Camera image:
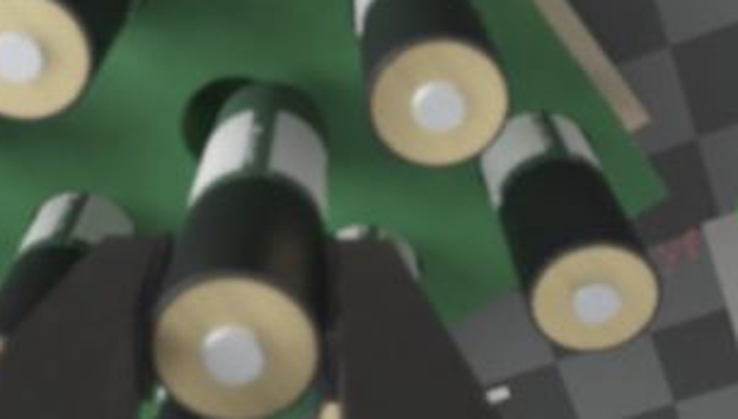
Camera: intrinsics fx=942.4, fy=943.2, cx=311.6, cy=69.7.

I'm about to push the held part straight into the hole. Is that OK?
No. Swing the held part's tail end 5 degrees away from the camera, pivoting on its tip. Move the held part 6.5 mm left and 4.2 mm away from the camera. Then push it straight in.
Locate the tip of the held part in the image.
(272, 133)
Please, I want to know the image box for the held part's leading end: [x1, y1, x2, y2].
[216, 80, 327, 185]
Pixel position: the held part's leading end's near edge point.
(280, 81)
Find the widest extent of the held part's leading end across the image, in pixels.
111 px
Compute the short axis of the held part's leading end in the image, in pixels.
103 px
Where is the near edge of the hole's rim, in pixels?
(246, 79)
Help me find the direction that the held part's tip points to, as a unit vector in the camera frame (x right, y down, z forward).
[0.02, -0.30, 0.95]
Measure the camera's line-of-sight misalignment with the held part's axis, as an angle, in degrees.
22 degrees
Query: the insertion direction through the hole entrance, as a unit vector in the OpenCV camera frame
[0.01, -0.38, 0.92]
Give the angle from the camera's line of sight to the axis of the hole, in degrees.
27 degrees
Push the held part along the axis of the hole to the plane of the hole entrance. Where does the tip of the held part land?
(274, 115)
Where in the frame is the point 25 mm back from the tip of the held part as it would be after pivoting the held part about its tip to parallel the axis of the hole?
(263, 202)
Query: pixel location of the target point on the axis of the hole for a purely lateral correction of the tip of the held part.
(235, 148)
